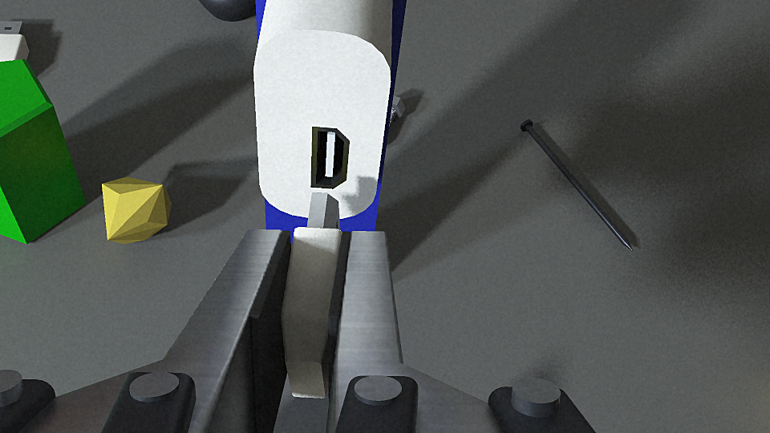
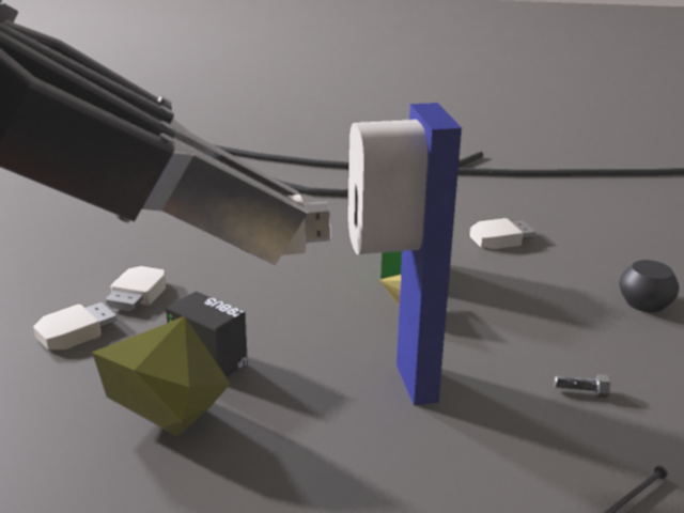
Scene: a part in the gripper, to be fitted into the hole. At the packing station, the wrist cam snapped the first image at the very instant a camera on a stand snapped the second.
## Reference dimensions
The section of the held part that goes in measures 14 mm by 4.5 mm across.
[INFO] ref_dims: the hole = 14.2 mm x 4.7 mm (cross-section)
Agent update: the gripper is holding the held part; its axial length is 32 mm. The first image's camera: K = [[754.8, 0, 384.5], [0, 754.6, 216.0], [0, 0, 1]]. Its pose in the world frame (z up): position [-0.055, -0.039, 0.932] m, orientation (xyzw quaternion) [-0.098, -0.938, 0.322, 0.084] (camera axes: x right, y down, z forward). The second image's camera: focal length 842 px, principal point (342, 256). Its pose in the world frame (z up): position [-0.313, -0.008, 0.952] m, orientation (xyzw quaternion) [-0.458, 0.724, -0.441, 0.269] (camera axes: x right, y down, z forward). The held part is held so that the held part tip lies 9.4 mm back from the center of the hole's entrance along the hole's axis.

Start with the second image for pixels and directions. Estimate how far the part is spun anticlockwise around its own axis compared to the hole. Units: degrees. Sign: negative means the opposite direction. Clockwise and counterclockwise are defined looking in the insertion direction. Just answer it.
5
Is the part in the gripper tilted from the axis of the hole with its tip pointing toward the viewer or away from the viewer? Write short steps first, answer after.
If it were straight, the part would be seen about 81° from end-on
It's seen about 83° from end-on
Its rear end leans 83 - 81 = 2° away from the viewer, so its tip points toward the viewer
So: Toward
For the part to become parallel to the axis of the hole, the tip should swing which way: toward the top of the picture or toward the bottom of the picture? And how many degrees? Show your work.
Tip at (329, 221)
10 mm back along its center line: (300, 224)
If it were straight, that would be at (301, 223)
The difference has a component of 0.5 px toward the bottom of the picture
At about 2.9 px/mm, that's 0.5 / 2.9 = 0.2 mm
Its rear end leans asin(0.2 / 10) = 1° that way, so its tip points toward the top of the picture
So: Down, 1°
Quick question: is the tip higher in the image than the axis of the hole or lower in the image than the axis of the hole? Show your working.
Tip at (329, 221), hole at (356, 207)
Gap along the axis ≈ 9.4 mm
Pushed straight in, it lands at (356, 219)
Its miss has a component of 12.8 px toward the bottom of the picture
Scale that way ≈ 2.88 px/mm
Offset = 12.8 / 2.88 = 4.4 mm
So: Lower
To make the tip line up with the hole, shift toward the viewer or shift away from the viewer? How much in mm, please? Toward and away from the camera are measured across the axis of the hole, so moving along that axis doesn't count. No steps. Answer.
Toward, 1.7 mm
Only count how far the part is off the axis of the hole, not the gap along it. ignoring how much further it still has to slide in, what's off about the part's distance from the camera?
it's too far
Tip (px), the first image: (327, 216)
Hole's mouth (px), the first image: (329, 159)
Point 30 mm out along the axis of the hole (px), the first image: (317, 300)
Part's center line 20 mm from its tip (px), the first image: (314, 314)
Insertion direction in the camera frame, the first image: [0.02, -0.78, 0.63]
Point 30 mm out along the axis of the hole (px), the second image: (269, 212)
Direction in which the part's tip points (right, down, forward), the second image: [0.99, -0.09, 0.13]
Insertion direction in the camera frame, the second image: [0.98, -0.08, 0.17]
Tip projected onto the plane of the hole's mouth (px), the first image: (330, 177)
